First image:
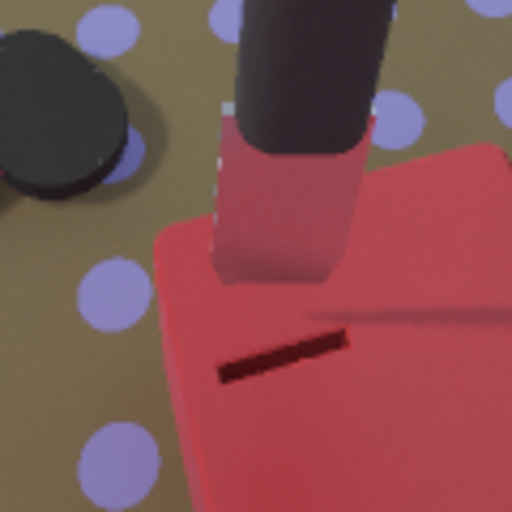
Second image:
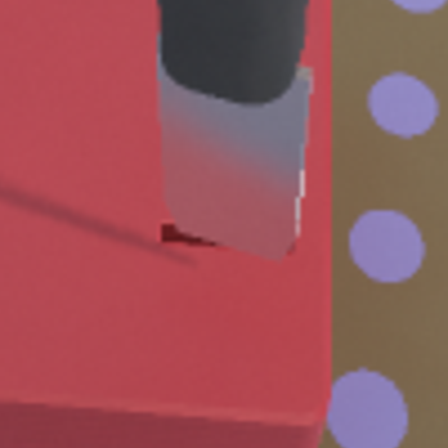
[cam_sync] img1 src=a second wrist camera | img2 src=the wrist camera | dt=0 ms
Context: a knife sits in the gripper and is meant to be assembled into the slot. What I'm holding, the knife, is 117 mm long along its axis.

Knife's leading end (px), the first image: (273, 281)
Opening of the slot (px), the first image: (285, 354)
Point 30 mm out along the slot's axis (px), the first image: (290, 257)
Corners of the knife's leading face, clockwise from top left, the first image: (222, 279), (323, 277), (324, 283), (222, 284)
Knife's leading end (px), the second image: (230, 244)
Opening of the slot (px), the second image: (226, 236)
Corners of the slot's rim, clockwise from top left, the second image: (162, 222), (292, 232), (291, 250), (160, 239)
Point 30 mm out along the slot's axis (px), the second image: (239, 127)
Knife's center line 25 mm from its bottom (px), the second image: (231, 146)
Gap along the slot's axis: 10 mm
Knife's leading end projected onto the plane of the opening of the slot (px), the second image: (226, 278)
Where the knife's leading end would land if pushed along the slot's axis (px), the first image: (272, 313)
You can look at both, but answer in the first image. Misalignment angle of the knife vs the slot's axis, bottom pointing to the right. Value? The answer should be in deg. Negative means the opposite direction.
-2.9
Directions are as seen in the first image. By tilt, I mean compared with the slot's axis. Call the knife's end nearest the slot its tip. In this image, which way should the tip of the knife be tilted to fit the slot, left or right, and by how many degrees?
Right, 2.9 degrees
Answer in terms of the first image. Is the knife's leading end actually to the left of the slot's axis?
Yes
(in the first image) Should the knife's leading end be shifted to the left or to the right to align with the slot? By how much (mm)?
2 mm right
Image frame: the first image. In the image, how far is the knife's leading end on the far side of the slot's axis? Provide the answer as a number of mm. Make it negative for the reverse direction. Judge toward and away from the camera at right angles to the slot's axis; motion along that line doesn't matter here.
+6
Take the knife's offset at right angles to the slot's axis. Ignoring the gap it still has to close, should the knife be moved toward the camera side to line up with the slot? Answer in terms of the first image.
Yes
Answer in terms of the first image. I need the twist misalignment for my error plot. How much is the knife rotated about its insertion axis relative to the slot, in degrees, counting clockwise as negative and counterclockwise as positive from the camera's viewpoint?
-13.7°
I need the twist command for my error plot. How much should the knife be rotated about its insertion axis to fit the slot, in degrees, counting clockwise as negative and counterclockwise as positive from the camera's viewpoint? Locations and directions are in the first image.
13.7°
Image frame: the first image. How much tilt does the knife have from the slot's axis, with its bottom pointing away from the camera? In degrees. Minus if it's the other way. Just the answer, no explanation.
-0.1
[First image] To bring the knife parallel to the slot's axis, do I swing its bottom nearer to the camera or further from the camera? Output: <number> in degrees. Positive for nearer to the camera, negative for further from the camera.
-0.1
